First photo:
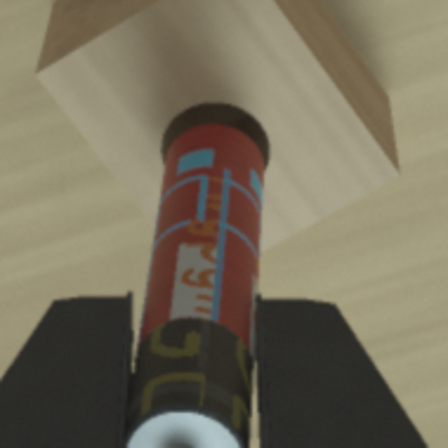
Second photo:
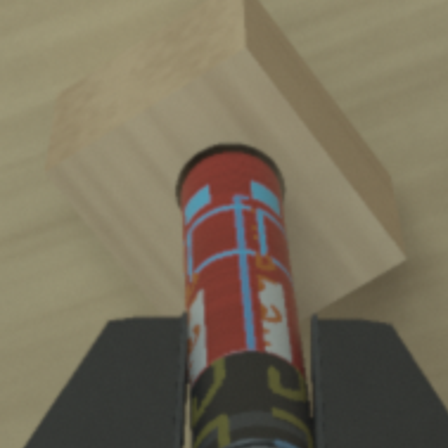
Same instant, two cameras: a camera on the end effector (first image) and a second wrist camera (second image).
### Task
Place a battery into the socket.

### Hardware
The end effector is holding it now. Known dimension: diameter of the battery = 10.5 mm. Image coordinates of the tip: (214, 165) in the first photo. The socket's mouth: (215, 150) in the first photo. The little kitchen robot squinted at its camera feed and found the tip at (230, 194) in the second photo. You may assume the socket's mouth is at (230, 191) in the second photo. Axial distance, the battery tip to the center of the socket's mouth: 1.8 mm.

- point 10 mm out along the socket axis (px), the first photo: (213, 203)
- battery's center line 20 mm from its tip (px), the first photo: (203, 280)
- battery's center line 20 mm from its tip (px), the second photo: (241, 311)
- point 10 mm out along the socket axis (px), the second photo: (232, 245)
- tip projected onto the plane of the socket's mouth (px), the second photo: (230, 184)
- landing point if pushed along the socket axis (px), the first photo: (215, 156)

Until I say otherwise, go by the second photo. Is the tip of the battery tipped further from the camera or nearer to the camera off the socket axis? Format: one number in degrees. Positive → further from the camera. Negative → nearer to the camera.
0

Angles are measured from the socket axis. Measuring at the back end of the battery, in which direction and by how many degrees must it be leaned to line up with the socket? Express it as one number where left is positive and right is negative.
+2°

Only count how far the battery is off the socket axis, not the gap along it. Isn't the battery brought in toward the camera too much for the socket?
Yes
